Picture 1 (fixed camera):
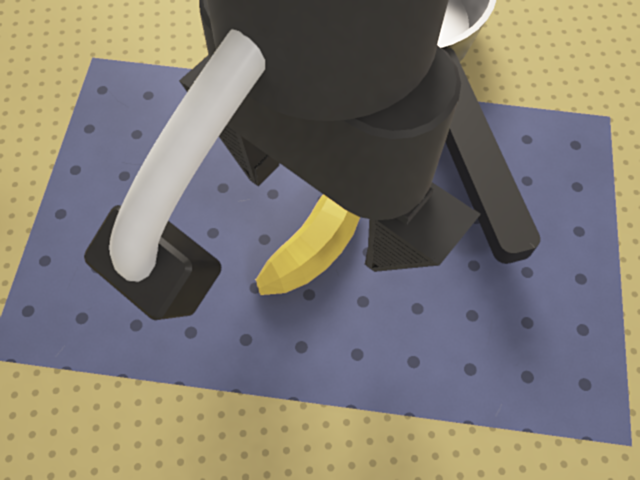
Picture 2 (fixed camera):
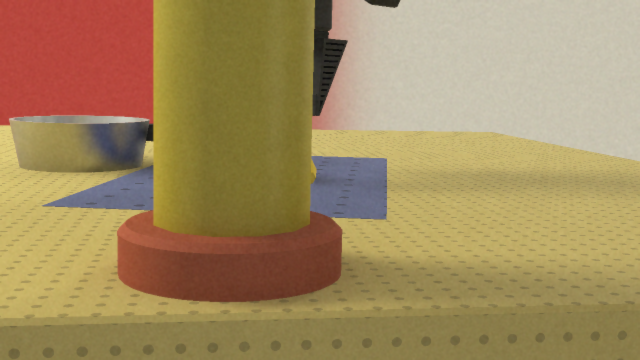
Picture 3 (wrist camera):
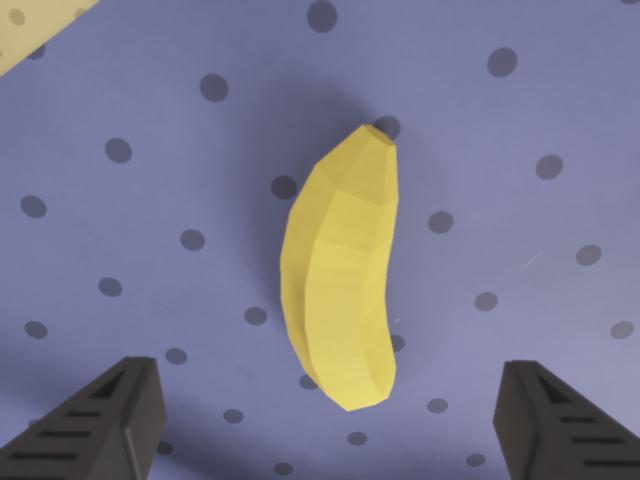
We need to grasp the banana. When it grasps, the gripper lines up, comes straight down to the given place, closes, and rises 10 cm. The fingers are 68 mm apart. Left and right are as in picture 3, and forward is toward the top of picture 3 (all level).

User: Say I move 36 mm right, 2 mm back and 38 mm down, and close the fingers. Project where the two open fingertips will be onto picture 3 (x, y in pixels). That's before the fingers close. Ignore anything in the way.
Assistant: [337, 292] and [596, 294]

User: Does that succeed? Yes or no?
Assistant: No
